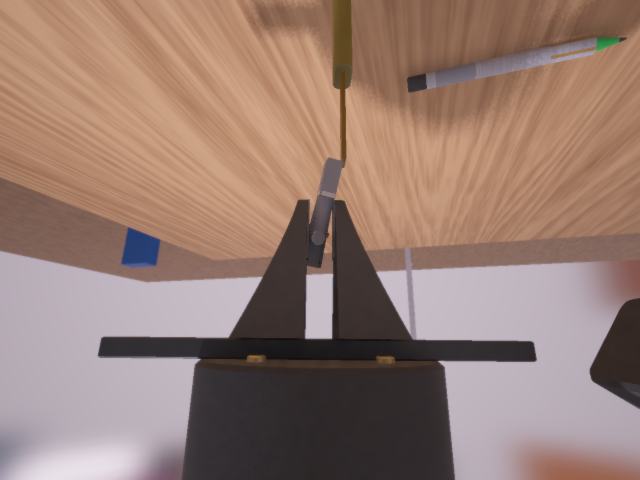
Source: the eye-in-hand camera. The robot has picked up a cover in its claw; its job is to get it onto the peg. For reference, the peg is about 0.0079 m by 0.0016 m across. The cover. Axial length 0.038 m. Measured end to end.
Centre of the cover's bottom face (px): (333, 162)
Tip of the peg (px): (343, 163)
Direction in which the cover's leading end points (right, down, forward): [0.22, -0.97, -0.02]
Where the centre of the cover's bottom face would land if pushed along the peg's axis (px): (333, 150)
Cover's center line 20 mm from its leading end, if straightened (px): (333, 214)
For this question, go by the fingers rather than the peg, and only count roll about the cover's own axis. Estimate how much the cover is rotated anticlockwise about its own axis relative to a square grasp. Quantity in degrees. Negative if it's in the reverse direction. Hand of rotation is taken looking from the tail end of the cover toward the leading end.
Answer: -4
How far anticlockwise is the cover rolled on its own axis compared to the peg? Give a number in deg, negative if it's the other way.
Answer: -6
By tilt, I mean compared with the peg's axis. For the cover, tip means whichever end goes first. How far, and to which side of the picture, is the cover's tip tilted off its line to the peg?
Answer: 13° to the right
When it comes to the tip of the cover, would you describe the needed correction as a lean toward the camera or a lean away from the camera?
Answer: Away
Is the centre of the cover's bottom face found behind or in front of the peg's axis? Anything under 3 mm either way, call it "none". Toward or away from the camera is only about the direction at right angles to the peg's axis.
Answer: In front
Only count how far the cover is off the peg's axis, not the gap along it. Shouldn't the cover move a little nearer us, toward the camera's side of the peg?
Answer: No
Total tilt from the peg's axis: 22°
